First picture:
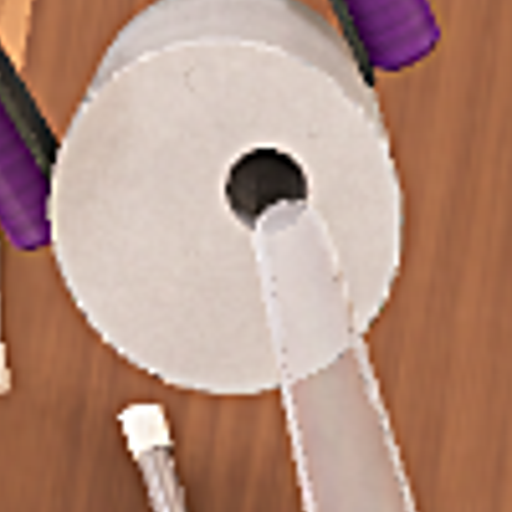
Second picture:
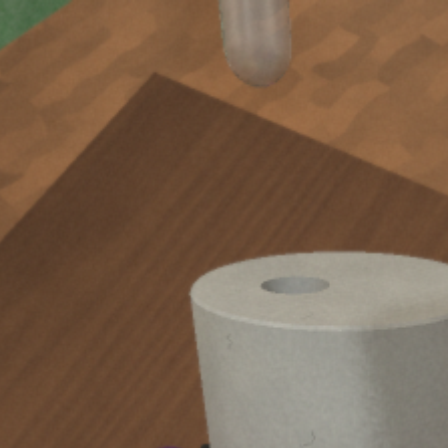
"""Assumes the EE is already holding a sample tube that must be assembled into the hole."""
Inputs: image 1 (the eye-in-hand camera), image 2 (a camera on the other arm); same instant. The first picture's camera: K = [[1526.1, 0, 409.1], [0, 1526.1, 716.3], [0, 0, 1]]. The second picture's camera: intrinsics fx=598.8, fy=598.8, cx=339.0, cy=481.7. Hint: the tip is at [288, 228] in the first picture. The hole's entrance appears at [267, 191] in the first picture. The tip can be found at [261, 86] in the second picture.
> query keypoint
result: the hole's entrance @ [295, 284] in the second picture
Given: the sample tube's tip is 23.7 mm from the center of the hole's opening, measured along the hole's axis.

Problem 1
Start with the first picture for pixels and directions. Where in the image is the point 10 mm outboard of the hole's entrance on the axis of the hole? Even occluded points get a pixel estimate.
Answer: [266, 213]
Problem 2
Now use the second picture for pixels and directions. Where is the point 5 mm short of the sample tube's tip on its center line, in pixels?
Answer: [256, 35]
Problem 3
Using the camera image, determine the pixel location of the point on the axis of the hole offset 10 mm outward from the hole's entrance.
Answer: [292, 208]
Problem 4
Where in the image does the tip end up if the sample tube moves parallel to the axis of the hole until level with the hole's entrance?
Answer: [272, 286]
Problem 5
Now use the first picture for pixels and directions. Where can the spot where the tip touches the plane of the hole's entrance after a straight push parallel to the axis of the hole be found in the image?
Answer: [287, 172]
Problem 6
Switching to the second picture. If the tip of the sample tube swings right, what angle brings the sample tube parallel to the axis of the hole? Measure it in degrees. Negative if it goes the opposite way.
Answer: -2
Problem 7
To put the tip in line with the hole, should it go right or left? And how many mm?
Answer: right, 3.2 mm
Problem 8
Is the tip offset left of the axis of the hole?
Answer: yes
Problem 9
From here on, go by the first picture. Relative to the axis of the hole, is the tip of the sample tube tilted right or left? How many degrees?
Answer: left, 4 degrees
